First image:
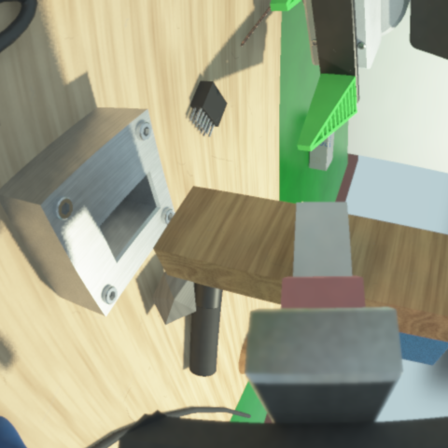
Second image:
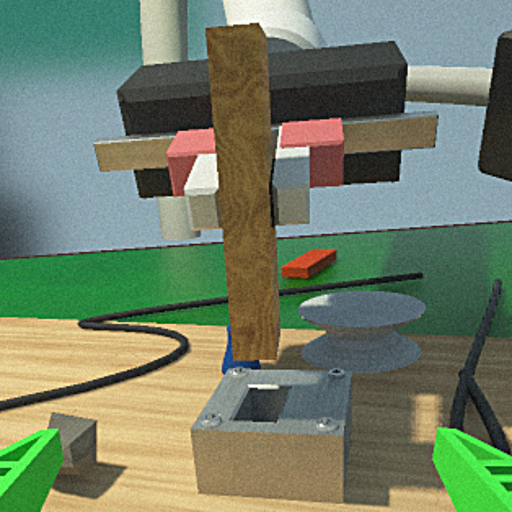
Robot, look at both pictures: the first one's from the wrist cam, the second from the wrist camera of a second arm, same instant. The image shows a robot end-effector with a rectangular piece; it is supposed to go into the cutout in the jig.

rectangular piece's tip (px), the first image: (179, 229)
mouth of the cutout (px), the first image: (132, 216)
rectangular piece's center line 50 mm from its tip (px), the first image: (334, 263)
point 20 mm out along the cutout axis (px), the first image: (180, 226)
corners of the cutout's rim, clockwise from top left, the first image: (148, 174), (158, 207), (117, 259), (101, 226)
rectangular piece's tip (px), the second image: (258, 345)
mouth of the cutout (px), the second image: (262, 402)
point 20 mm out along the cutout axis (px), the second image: (258, 347)
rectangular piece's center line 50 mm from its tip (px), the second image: (248, 187)
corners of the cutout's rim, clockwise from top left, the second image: (249, 385), (289, 386), (276, 421), (231, 419)
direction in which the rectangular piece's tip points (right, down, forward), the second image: [0.07, 0.91, 0.41]
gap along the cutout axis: 20.3 mm
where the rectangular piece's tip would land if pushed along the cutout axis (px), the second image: (262, 400)
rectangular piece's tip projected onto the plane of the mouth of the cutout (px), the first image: (131, 218)
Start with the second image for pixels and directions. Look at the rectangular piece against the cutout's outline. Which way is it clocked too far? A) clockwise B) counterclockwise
B
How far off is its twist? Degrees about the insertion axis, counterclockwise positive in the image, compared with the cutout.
+6
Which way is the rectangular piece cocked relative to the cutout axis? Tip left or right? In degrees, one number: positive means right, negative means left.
0
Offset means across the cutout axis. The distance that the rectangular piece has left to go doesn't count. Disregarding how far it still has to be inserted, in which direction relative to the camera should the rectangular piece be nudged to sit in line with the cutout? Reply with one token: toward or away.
toward
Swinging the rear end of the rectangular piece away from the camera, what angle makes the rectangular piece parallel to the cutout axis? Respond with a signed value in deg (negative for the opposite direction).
0
